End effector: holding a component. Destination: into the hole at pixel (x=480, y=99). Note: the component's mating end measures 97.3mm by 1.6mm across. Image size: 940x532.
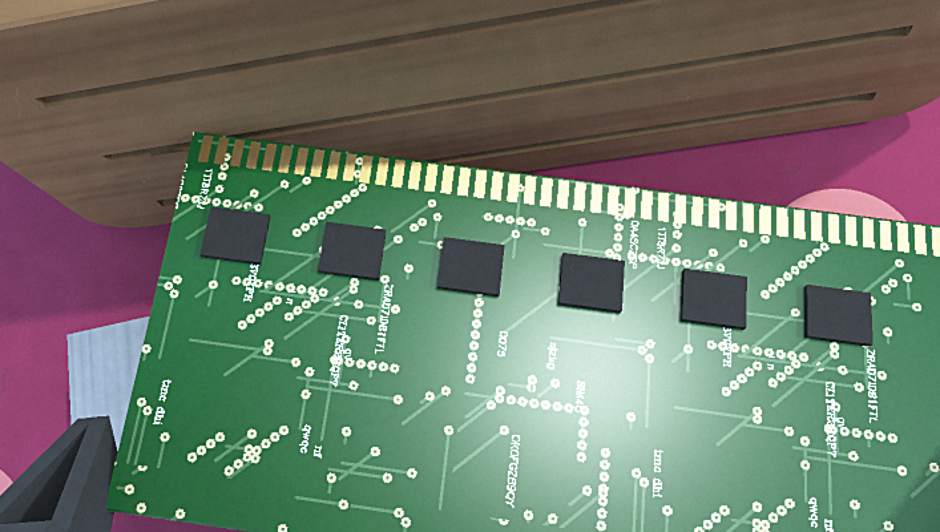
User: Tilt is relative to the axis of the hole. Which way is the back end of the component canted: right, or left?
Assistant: It's canted left.
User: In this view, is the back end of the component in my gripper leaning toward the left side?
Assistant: Yes
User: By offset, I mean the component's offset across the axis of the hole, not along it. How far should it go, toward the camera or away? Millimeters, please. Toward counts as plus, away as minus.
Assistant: +6 mm
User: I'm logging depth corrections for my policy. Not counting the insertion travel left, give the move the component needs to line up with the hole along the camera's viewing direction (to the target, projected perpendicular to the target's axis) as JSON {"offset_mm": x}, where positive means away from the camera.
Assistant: {"offset_mm": -6}
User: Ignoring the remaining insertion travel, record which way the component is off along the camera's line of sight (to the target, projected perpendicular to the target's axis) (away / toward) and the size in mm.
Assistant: Away, 6 mm
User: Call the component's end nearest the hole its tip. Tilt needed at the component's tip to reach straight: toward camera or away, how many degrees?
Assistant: Toward, 3°
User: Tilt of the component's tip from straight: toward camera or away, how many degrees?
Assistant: Away, 3°
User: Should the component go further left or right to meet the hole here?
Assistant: left
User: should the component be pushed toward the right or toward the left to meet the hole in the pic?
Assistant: toward the left
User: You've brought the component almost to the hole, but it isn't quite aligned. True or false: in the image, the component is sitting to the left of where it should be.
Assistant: False
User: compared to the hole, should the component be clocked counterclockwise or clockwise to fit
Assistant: counterclockwise
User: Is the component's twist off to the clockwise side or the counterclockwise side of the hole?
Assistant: clockwise
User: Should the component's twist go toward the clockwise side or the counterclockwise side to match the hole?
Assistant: counterclockwise
